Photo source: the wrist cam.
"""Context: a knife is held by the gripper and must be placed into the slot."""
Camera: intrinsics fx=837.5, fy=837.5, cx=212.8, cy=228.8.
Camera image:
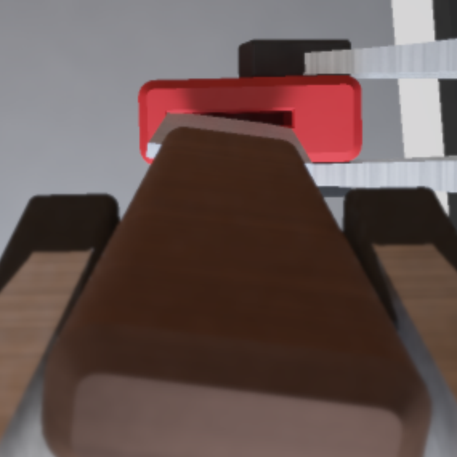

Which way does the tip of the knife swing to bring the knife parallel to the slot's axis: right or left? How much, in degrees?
0°

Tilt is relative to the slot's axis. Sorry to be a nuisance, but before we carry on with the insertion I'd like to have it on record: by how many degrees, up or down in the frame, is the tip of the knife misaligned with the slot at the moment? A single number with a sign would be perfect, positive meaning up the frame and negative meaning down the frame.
+7°

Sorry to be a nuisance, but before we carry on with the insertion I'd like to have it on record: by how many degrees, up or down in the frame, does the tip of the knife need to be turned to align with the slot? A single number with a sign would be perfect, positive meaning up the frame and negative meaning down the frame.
-7°

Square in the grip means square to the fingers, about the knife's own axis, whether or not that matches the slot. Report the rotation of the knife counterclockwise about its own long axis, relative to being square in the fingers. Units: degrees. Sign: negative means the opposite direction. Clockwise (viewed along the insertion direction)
-9

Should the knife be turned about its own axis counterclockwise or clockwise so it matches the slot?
Counterclockwise

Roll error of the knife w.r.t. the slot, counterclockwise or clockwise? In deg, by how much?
Clockwise, 9°
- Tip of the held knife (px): [229, 121]
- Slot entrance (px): [230, 119]
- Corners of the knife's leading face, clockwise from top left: [191, 113], [267, 123], [266, 128], [190, 119]
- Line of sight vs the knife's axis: 7°
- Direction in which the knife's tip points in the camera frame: [0.02, -0.24, 0.97]
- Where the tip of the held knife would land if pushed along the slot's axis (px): [229, 121]
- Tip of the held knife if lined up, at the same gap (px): [230, 119]
